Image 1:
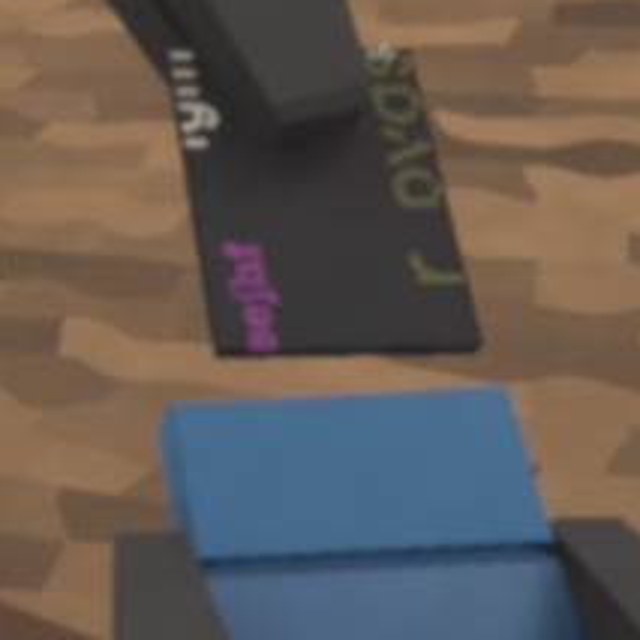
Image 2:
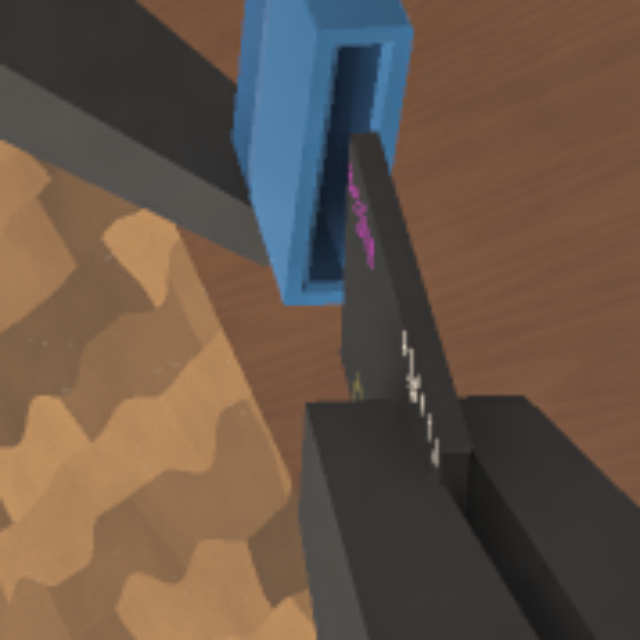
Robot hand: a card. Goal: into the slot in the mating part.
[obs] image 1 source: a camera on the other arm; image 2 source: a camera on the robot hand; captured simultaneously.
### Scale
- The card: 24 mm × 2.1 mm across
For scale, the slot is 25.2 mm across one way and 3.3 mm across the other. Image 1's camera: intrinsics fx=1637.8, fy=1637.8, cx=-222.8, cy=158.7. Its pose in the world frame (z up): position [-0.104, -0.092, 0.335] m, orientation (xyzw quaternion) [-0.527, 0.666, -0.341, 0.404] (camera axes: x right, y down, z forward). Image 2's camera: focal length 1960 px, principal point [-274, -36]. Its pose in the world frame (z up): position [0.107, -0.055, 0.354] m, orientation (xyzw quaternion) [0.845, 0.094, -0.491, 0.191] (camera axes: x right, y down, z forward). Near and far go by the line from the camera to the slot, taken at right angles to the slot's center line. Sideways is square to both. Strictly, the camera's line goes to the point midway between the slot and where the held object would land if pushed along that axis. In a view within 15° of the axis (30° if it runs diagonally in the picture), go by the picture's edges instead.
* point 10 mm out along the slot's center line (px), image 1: [305, 310]

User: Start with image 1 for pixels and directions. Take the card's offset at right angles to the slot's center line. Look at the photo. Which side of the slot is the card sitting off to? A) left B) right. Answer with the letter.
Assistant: B
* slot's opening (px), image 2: [345, 173]
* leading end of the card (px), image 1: [349, 353]
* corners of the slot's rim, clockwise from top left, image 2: [341, 50], [384, 48], [349, 286], [309, 287]

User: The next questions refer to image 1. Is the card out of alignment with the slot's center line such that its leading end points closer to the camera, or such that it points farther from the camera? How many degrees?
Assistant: 3 degrees farther

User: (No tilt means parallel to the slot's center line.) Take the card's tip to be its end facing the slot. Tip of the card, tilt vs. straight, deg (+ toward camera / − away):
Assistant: -3°
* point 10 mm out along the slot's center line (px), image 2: [377, 256]
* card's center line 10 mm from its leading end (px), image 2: [381, 335]
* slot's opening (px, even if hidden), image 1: [328, 411]

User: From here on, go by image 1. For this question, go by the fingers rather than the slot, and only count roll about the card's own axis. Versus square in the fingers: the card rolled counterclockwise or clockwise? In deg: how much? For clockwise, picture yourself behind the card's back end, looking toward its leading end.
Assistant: 4 degrees counterclockwise
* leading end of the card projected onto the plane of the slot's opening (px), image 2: [341, 200]
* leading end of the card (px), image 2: [358, 245]
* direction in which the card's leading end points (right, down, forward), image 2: [0.08, -0.57, 0.82]

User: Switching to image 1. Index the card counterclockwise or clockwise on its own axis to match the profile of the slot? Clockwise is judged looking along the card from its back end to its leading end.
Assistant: clockwise
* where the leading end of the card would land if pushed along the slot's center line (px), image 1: [362, 409]

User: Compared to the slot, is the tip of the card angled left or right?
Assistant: Left.

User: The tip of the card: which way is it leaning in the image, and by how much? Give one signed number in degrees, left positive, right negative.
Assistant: 2°
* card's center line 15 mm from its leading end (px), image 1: [318, 205]

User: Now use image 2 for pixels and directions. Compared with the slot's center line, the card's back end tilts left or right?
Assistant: left

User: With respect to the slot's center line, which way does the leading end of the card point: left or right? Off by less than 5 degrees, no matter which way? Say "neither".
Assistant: neither
